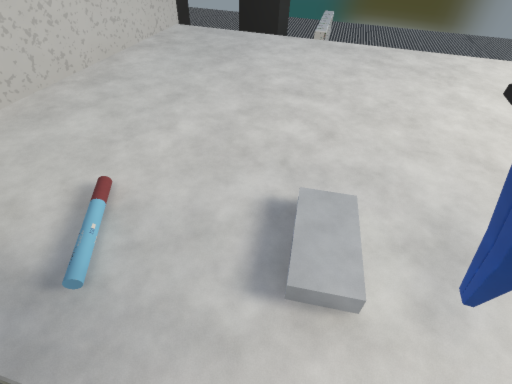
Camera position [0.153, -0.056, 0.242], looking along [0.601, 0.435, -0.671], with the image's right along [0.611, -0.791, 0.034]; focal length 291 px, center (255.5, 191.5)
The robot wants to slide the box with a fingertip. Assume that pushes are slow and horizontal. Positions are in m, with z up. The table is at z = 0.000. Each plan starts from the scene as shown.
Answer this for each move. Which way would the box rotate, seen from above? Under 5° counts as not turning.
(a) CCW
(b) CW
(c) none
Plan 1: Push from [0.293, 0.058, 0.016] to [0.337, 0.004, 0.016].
c
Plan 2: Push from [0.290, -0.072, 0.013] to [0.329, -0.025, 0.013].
c
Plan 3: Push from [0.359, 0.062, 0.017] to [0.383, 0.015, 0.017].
b
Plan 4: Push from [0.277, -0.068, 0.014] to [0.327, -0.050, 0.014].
a
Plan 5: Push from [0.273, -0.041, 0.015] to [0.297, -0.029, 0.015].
c
